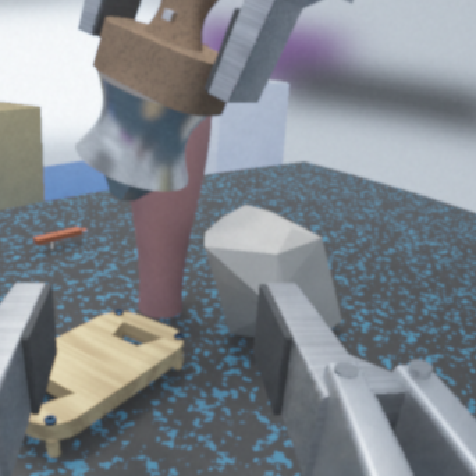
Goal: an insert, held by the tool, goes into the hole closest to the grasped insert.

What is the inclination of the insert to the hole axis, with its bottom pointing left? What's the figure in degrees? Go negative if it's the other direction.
16
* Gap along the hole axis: 70 mm
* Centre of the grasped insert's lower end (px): [120, 195]
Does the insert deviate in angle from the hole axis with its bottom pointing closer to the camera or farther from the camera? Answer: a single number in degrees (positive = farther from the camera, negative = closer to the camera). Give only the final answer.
12
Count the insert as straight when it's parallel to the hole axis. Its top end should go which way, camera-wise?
Away from the camera.
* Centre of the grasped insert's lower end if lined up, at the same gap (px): [135, 189]
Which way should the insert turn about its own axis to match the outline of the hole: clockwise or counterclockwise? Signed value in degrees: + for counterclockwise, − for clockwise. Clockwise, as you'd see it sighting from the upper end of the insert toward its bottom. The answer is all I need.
1
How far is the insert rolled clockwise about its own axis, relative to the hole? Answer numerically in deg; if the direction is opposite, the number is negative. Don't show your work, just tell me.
1
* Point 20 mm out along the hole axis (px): [134, 296]
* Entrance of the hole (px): [133, 334]
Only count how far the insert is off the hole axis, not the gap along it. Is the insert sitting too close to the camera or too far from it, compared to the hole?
Too close
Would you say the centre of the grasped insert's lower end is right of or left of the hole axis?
Left
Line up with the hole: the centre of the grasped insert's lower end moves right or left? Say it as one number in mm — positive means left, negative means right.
-6
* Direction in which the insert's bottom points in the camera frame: [-0.30, 0.74, 0.60]
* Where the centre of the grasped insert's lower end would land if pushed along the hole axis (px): [120, 346]
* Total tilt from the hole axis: 20°
